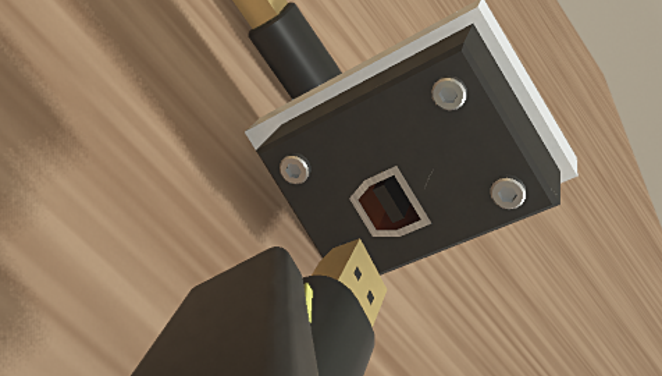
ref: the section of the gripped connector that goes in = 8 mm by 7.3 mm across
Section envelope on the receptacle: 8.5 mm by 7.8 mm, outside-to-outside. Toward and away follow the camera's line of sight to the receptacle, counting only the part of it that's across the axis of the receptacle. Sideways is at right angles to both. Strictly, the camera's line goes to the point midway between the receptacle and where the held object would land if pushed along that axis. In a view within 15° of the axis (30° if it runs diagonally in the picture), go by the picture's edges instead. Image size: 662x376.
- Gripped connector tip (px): [351, 271]
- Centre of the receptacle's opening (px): [387, 206]
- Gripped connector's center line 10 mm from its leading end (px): [330, 312]
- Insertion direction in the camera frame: [0.32, -0.26, 0.91]
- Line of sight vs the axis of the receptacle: 30°
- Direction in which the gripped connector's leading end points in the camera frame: [0.31, -0.23, 0.92]
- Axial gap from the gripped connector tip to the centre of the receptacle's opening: 19.5 mm
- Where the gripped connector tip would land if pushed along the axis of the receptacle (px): [382, 206]
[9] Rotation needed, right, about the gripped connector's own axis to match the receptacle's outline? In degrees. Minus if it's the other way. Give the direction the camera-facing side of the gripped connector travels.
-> -3
